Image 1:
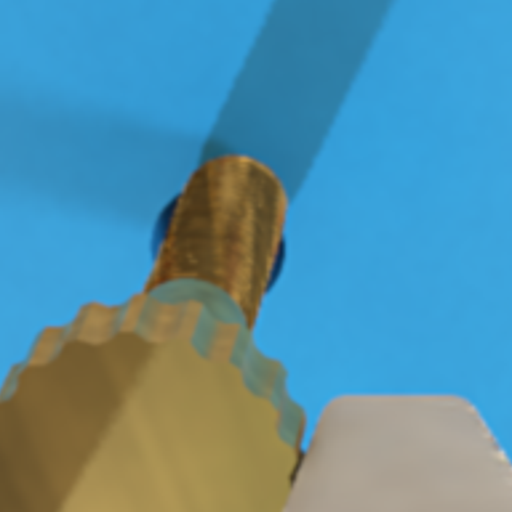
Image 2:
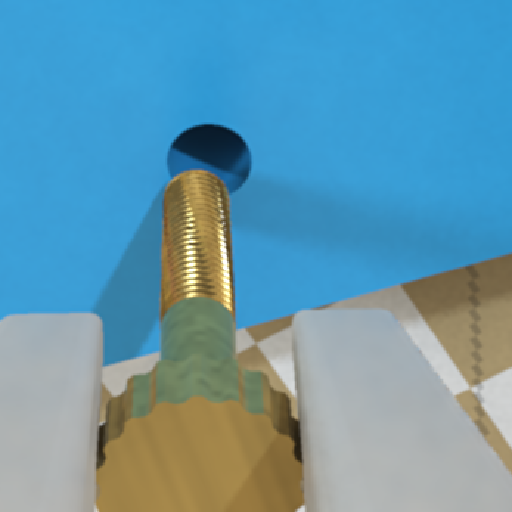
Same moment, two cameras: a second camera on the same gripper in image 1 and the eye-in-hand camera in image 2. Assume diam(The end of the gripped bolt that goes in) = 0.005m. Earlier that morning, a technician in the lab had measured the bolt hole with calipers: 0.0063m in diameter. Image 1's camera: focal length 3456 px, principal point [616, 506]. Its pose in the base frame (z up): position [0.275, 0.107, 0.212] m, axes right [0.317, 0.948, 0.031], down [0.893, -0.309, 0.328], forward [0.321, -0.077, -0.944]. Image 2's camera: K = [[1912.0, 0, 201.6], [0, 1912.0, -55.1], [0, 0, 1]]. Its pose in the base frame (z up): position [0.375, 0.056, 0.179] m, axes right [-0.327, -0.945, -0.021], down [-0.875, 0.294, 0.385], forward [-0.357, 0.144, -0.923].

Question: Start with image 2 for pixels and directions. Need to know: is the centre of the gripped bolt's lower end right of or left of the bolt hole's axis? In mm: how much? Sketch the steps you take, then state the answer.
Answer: Tip at [196, 197], bolt hole at [209, 161]
Gap along the axis ≈ 1.1 mm
Pushed straight in, it lands at [196, 190]
Its miss has a component of 11.6 px left
Scale that way ≈ 13.53 px/mm
Offset = 11.6 / 13.53 = 0.9 mm
Answer: 0.9 mm left
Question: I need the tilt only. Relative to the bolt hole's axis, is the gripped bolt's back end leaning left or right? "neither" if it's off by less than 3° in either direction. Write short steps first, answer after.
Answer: Tip at [196, 197]
30 mm back along its center line: [199, 433]
If it were straight, that would be at [184, 454]
The difference has a component of 14.4 px right
At about 16.95 px/mm, that's 14.4 / 16.95 = 0.8 mm
Its back end leans asin(0.8 / 30) = 2° that way, so its tip points left
Answer: neither
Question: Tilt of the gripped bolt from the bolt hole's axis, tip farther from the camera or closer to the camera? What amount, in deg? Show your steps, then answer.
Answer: If it were straight, the gripped bolt would be seen about 30° from end-on
It's seen about 27° from end-on
Its back end leans 30 - 27 = 3° closer to the camera, so its tip points farther from the camera
Answer: 3° farther
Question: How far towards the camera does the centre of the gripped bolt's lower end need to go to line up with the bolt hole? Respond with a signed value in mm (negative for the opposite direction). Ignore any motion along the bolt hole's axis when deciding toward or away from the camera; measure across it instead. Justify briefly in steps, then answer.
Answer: Image 2: tip at [196, 197], bolt hole at [209, 161]
Image 1: tip at [235, 204], bolt hole at [218, 247]
Let g be the gap along the axis, d the offset away from image 2's camera, and s the offset to the right in image 2
s ≈ -0.9 mm
In image 2 it looks 2.7 mm out along the axis: 0.49 g + 0.87 d + 0.01 s = 2.7
In image 1 it looks -2.2 mm out along the axis: 0.27 g - 0.93 d + 0.26 s = -2.2
Solving: g = 1.2 mm, d = 2.5 mm
Answer: +2.5
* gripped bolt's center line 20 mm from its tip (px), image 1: [185, 346]
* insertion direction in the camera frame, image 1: [-0.03, -0.33, 0.94]
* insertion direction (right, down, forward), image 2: [0.02, -0.38, 0.92]
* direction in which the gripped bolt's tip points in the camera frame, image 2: [-0.01, -0.34, 0.94]
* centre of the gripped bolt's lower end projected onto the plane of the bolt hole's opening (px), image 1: [237, 198]
